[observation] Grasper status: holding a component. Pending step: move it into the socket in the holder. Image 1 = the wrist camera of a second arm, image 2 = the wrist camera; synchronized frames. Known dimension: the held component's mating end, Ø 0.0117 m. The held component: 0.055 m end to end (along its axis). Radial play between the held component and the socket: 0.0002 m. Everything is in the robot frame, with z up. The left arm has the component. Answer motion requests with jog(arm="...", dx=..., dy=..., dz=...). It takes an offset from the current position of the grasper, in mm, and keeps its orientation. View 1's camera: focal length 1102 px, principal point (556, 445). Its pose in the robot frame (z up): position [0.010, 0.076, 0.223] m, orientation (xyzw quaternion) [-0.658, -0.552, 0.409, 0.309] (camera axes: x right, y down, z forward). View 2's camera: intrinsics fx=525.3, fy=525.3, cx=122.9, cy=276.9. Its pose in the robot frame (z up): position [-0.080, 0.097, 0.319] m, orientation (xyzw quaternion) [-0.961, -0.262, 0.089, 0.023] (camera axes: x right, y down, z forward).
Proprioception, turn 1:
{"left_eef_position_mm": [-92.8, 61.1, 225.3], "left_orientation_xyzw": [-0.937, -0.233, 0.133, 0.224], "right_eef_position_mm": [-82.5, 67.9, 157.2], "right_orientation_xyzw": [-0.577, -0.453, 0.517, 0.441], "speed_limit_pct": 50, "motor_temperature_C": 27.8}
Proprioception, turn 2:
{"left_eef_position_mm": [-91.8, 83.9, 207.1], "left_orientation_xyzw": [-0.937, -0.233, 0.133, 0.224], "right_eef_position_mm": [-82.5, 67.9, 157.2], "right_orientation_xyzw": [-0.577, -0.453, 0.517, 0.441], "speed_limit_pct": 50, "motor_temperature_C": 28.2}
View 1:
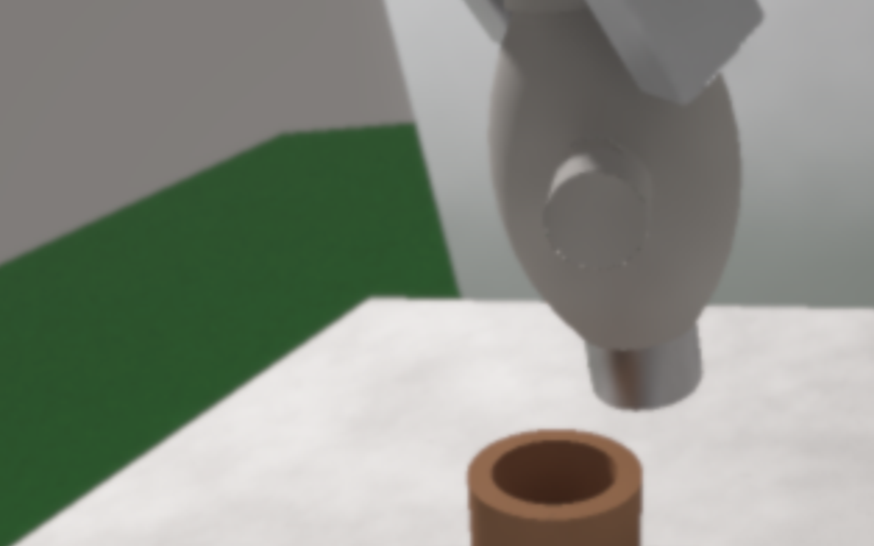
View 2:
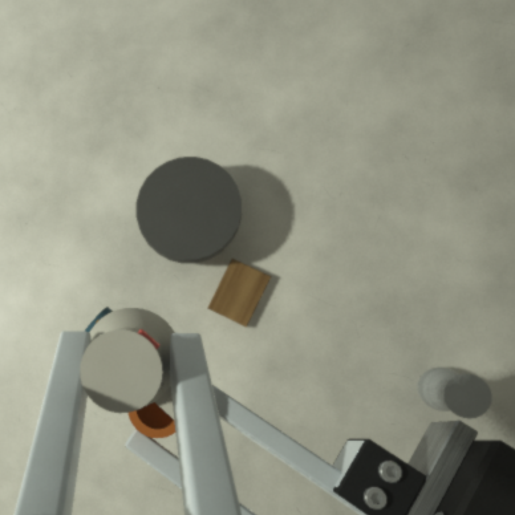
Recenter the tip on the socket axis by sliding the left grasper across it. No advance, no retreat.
jog(arm="left", dx=12.7, dy=-10.3, dz=1.7)
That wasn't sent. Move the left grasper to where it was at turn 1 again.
jog(arm="left", dx=-1.0, dy=-22.8, dz=18.2)
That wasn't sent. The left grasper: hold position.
jog(arm="left", dx=0.0, dy=0.0, dz=0.0)
